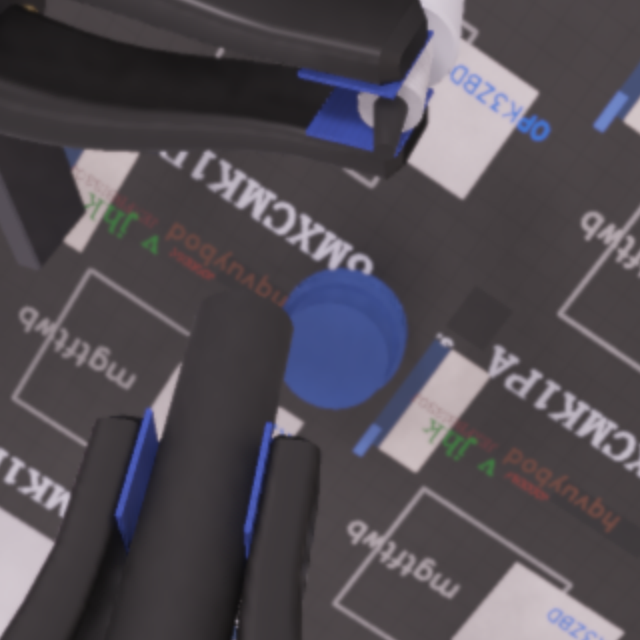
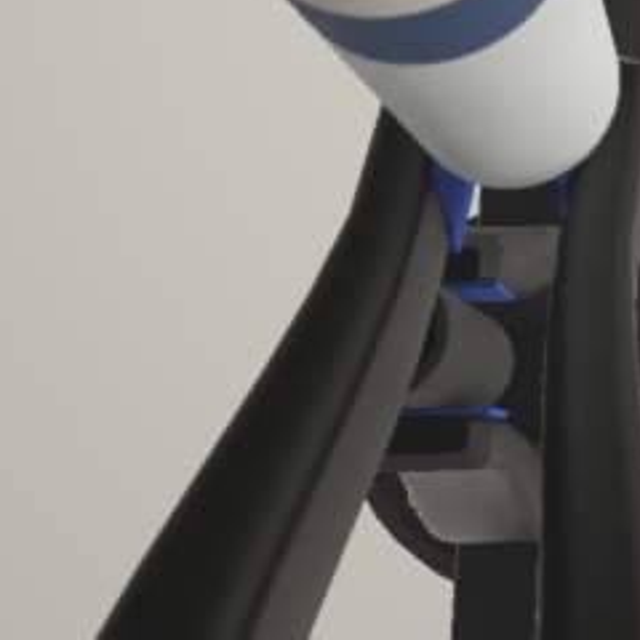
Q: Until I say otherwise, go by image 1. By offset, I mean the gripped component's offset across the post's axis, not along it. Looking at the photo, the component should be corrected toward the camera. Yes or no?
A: Yes
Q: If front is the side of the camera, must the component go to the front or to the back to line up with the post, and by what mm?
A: To the front, 20 mm.
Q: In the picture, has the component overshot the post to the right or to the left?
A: It has overshot to the left.
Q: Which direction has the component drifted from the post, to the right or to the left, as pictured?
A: It has drifted to the left.
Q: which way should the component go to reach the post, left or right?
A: right
